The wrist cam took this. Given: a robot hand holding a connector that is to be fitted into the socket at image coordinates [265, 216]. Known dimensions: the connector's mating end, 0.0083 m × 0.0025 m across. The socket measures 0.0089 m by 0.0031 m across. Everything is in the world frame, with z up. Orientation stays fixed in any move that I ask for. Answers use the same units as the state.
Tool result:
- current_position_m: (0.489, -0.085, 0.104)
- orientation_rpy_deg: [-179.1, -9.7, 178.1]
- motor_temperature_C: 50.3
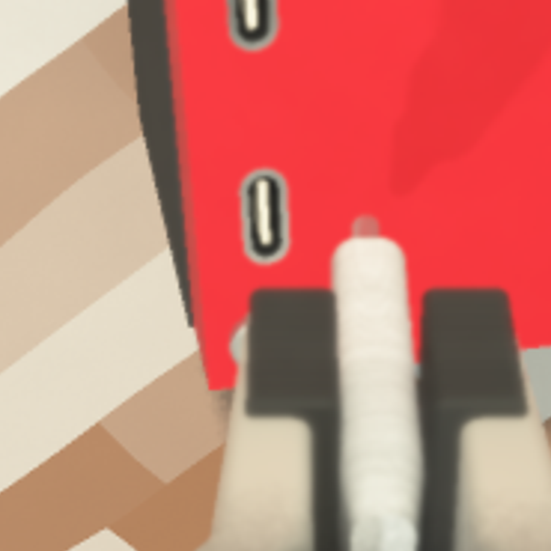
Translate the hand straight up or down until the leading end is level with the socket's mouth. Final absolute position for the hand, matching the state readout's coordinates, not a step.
(0.489, -0.085, 0.096)
